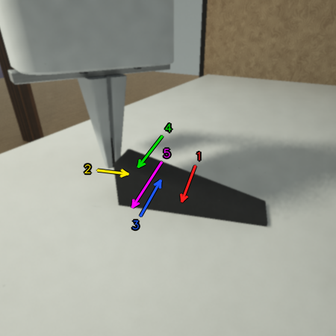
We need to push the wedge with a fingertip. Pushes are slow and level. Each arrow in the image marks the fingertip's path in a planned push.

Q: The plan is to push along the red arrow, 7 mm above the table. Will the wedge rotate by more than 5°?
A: Yes.

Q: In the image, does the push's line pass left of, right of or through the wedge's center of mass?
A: Right of it

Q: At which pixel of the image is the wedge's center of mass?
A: (173, 189)

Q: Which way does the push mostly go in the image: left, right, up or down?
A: down
